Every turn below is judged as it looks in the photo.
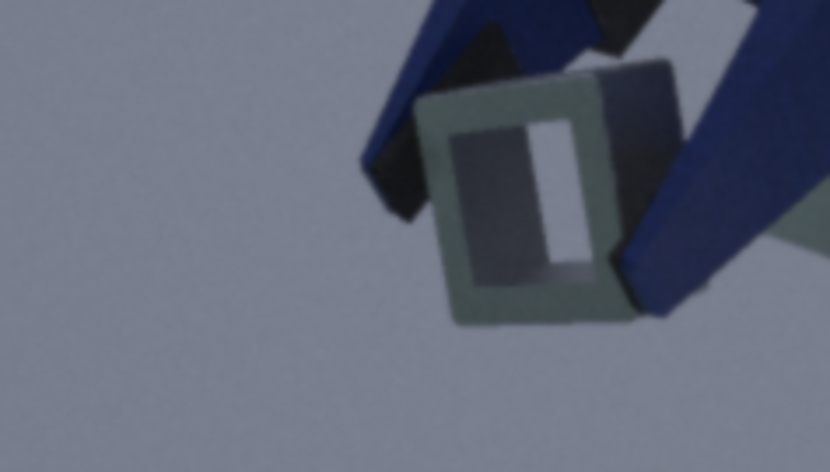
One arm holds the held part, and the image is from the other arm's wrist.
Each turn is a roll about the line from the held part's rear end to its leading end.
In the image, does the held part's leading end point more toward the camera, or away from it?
toward
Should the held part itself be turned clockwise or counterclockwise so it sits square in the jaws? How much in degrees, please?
clockwise, 20 degrees
